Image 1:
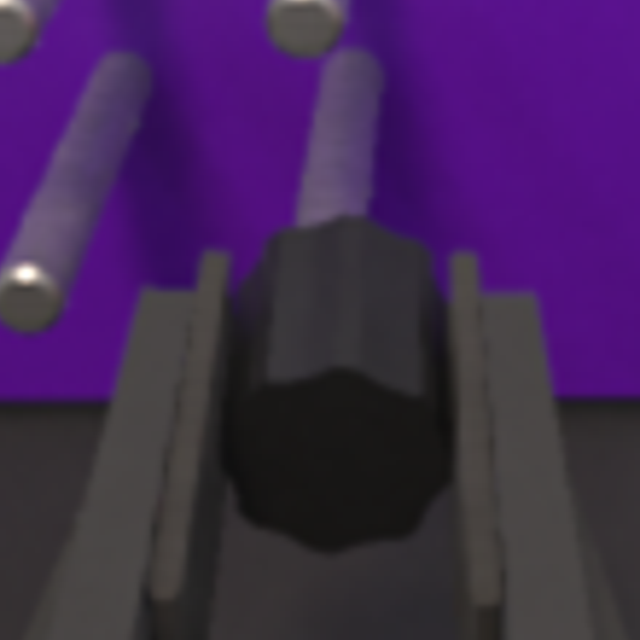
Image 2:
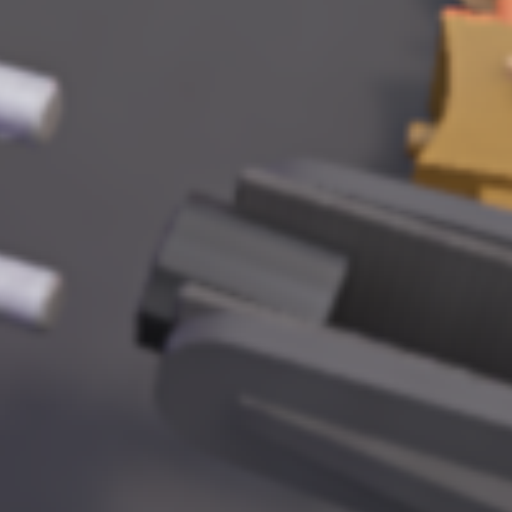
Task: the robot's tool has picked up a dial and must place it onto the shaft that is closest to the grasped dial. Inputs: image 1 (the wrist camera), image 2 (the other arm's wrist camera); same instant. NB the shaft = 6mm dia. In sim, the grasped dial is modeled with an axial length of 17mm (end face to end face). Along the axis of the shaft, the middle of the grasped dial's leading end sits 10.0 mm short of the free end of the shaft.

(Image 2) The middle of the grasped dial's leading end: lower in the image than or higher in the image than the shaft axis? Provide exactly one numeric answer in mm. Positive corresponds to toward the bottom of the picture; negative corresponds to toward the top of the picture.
-6
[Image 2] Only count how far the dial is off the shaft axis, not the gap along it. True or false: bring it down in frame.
True
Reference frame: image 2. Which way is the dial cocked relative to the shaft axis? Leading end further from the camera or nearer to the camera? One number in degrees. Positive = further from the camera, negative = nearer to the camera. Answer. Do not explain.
-6
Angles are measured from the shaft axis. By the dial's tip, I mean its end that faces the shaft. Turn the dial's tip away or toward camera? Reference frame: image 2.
away
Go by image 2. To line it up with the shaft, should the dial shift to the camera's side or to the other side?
the other side
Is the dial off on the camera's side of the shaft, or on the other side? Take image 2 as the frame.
the camera's side
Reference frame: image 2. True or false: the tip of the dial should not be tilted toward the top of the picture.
True
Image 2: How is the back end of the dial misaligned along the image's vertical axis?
Tilted down
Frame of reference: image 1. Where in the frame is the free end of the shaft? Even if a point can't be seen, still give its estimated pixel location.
(318, 303)
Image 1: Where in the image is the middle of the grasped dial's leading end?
(343, 299)
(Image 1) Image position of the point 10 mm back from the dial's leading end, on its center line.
(338, 393)
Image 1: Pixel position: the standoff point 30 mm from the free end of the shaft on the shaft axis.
(282, 558)
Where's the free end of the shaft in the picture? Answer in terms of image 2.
(55, 305)
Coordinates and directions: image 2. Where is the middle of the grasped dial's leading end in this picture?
(163, 267)
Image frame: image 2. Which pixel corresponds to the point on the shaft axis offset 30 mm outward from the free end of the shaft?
(347, 395)
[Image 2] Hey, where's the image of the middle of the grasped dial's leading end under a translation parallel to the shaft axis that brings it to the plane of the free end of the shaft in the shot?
(66, 238)
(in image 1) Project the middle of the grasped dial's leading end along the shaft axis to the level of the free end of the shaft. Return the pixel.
(351, 231)
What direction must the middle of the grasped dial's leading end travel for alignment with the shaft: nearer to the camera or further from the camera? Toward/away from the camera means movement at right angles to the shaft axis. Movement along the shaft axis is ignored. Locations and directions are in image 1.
Further
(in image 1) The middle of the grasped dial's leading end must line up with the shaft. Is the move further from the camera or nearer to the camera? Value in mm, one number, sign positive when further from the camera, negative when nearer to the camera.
7
